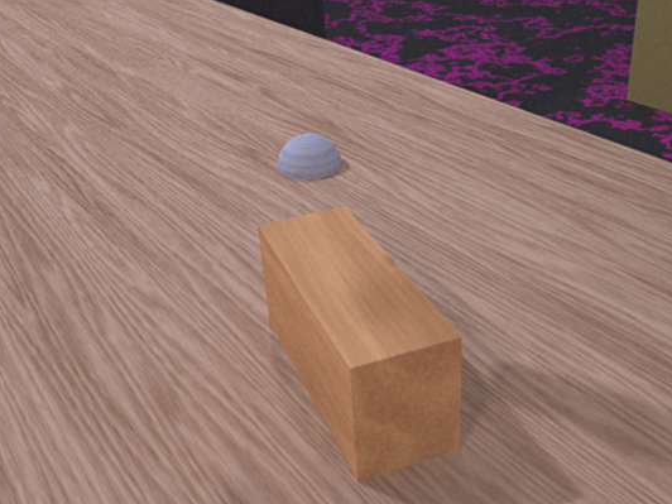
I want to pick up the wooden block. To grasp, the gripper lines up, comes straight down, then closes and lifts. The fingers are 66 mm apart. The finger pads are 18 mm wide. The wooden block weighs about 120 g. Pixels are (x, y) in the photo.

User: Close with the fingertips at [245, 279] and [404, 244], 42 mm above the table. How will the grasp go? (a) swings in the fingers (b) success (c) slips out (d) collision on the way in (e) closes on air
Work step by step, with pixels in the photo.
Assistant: Way in: clear.
The fingers overlap it by 6 mm from their tips.
Width at the pads: 38 mm
Once gripped, the pads press on it head-on.
Weight: about 120 g
Center of mass: [350, 327], 21 mm horizontally from the middle of where it's gripped
The pads can hold that.
Answer: b
